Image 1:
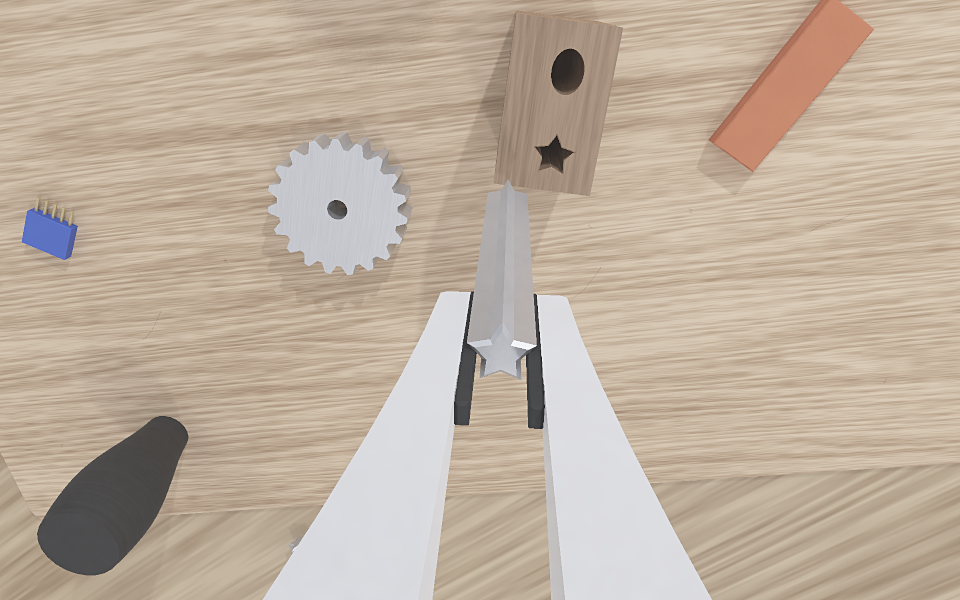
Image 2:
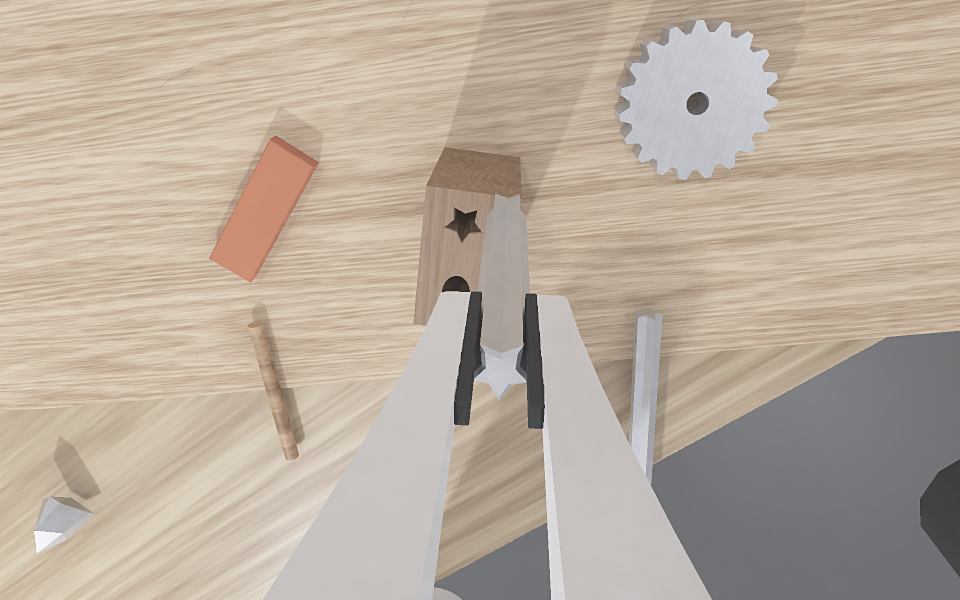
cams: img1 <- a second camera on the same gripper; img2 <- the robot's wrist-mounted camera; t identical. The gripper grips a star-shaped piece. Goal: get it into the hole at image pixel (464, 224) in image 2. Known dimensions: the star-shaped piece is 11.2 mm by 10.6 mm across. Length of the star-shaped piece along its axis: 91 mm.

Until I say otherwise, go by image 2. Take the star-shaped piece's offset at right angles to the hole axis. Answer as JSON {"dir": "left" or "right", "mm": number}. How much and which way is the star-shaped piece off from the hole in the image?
{"dir": "right", "mm": 12}
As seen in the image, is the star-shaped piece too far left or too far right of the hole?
Too far right
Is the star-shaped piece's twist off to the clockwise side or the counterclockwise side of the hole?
counterclockwise
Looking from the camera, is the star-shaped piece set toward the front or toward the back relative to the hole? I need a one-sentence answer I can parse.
It is set toward the front.
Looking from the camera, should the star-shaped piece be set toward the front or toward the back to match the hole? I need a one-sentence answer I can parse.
It should be set toward the back.
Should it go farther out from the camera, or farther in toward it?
Farther out from the camera, 11 mm.
